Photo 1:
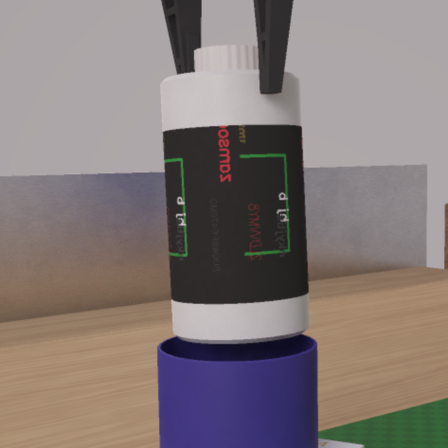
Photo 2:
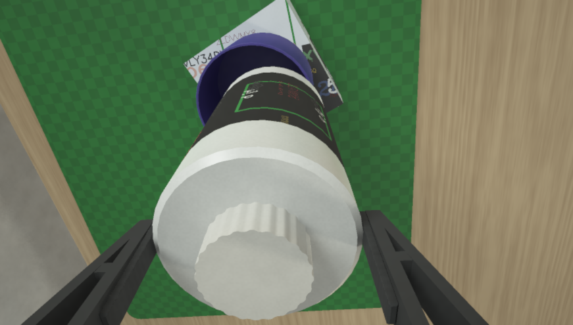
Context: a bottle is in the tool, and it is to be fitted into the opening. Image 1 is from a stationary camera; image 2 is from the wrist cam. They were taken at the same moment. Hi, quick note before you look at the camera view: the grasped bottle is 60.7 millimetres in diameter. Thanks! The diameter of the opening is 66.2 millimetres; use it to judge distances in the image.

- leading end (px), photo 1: [242, 332]
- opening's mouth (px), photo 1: [237, 343]
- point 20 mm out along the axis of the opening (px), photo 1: [236, 297]
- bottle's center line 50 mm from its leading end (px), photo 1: [236, 220]
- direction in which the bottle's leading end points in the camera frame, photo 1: [0.04, 1.00, 0.07]
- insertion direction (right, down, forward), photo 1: [0.01, 0.99, 0.10]
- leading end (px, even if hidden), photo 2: [272, 119]
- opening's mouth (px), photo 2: [255, 105]
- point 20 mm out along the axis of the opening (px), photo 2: [250, 116]
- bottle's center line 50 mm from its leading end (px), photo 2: [268, 155]
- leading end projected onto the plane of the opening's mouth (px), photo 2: [272, 118]
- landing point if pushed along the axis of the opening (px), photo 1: [242, 337]
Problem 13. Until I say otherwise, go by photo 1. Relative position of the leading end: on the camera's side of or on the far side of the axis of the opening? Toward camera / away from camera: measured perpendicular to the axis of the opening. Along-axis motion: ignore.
far side
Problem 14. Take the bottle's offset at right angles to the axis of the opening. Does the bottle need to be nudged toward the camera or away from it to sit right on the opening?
Toward it
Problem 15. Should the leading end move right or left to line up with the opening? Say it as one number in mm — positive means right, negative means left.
-2.1
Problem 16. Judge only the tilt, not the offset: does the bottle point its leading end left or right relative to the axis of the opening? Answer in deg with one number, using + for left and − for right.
-2
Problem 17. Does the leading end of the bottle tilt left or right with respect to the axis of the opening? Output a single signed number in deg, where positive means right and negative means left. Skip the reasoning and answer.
2
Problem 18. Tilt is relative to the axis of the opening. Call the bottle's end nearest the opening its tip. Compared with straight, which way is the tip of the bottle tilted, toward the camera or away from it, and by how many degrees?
Toward the camera, 2°
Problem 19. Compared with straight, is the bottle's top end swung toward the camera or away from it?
The top end is swung away from the camera.
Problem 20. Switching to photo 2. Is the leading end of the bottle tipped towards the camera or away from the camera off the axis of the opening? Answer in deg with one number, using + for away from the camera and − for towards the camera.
1
